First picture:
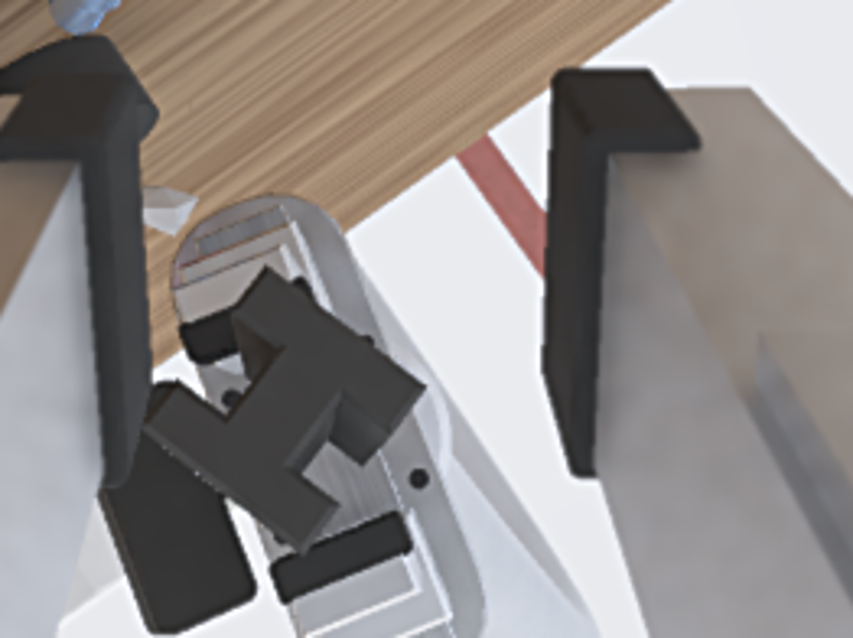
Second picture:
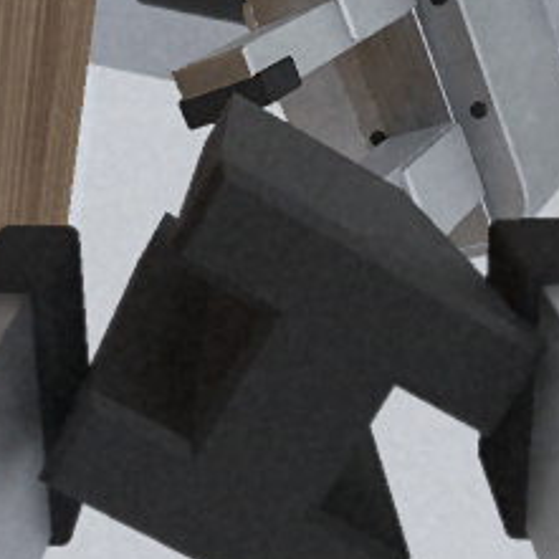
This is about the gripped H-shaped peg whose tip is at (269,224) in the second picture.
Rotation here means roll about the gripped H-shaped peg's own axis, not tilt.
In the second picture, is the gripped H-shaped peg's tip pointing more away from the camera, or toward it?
away

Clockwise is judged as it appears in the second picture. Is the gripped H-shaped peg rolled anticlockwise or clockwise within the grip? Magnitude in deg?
31 deg clockwise

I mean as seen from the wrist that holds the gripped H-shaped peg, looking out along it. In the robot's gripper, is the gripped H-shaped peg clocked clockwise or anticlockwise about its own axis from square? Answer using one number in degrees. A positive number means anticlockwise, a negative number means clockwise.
-31

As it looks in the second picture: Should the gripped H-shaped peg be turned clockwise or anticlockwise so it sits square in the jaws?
anticlockwise
